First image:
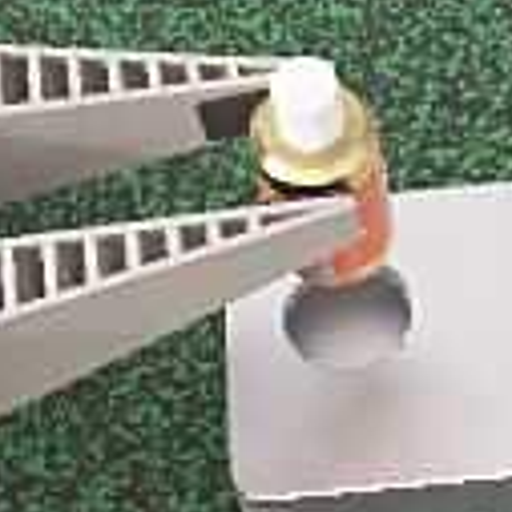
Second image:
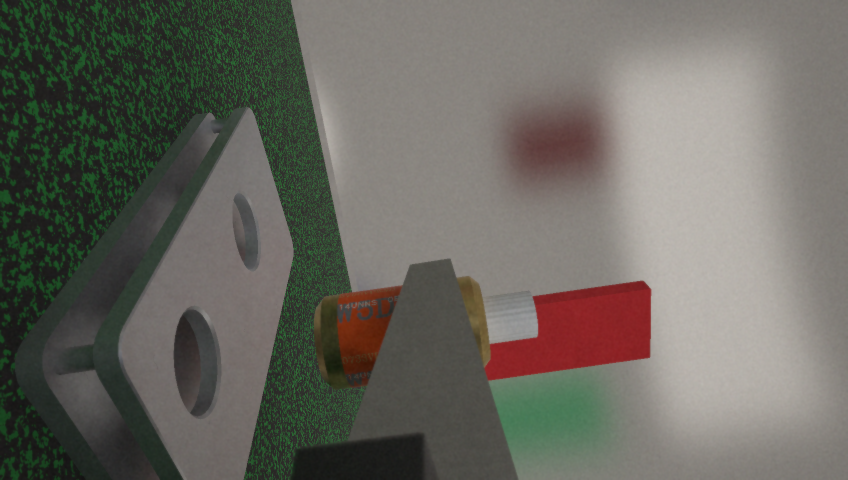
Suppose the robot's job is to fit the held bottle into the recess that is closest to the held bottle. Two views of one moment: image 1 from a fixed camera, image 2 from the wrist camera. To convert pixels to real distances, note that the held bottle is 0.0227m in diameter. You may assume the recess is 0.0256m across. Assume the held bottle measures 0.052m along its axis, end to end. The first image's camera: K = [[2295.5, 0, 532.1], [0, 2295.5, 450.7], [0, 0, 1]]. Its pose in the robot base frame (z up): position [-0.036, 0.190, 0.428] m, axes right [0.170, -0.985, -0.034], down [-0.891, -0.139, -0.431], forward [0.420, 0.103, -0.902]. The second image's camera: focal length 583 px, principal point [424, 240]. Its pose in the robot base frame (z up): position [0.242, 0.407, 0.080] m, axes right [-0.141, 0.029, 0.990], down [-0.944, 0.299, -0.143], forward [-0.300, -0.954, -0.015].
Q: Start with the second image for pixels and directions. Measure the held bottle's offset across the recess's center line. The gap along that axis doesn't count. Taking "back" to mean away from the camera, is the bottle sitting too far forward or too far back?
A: too far back
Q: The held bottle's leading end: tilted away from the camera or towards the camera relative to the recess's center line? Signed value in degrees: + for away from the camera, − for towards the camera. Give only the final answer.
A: 0.0
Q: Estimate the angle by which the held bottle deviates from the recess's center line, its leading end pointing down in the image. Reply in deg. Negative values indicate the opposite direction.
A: 0.0
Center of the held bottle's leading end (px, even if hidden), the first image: [336, 239]
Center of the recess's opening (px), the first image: [347, 312]
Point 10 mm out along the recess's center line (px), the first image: [342, 288]
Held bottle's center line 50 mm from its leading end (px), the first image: [304, 89]
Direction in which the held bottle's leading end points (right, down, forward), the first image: [0.03, 0.43, 0.90]
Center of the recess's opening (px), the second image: [199, 361]
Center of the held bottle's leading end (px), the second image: [323, 343]
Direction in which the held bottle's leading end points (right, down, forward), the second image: [-0.99, 0.14, 0.01]
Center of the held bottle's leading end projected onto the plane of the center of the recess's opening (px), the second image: [201, 360]
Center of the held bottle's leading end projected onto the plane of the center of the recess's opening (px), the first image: [352, 315]
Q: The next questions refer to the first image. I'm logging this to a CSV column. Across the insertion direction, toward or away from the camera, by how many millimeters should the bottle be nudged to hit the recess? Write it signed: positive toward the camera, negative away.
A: -1.0
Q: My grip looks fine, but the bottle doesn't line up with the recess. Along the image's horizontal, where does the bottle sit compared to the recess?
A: To the right of it.
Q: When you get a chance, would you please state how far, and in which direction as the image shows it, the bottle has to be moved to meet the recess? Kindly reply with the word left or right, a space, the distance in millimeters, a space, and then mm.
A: left 0.9 mm
